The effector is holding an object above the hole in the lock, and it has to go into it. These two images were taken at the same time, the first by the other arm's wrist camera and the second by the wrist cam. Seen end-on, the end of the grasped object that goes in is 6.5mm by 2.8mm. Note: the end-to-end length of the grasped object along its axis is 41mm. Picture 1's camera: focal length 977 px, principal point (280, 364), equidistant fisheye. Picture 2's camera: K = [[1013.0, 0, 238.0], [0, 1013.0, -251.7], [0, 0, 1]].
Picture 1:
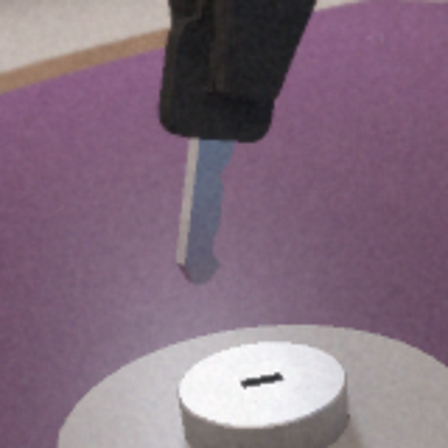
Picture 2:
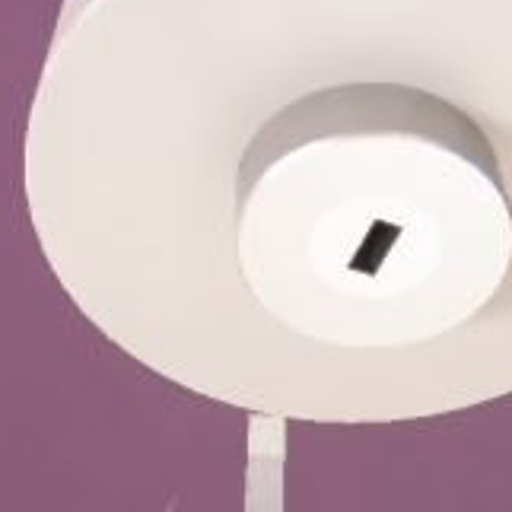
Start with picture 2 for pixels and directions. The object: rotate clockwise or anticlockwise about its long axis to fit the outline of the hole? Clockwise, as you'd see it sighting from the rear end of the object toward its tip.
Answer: clockwise
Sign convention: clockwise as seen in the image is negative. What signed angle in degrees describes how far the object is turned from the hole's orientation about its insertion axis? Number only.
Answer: 21
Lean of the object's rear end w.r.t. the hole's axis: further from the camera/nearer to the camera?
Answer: nearer
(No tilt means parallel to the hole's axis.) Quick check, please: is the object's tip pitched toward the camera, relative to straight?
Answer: No
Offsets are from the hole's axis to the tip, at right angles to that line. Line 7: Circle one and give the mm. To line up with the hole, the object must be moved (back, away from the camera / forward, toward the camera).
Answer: Forward, toward the camera, 2.7 mm
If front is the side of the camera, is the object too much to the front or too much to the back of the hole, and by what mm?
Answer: Too much to the back, 2.7 mm.
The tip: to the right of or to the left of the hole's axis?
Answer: left
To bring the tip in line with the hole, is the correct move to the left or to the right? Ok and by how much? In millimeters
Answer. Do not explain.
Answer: right, 10.7 mm
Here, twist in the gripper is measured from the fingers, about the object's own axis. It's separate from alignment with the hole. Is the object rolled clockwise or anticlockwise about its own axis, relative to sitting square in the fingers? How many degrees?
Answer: 0°
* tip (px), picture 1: (196, 282)
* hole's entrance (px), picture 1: (261, 380)
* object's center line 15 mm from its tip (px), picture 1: (207, 187)
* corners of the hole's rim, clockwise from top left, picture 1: (238, 380), (280, 372), (285, 381), (242, 389)
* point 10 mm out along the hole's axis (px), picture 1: (255, 323)
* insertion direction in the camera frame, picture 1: [0.08, 0.88, 0.47]
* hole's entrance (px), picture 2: (374, 247)
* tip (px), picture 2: (266, 426)
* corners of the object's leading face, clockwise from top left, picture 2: (250, 414), (284, 416), (283, 438), (249, 436)
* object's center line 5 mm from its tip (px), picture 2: (265, 473)
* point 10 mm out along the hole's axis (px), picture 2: (388, 342)
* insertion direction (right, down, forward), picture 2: [0.01, -0.35, 0.94]
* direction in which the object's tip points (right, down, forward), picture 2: [0.05, -0.07, 1.00]
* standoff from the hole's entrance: 14.9 mm
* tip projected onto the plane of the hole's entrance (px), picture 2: (264, 275)
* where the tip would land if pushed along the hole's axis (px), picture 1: (207, 365)
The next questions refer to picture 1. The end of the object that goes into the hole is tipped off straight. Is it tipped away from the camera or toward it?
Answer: toward
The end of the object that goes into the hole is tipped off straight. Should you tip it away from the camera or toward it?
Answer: away
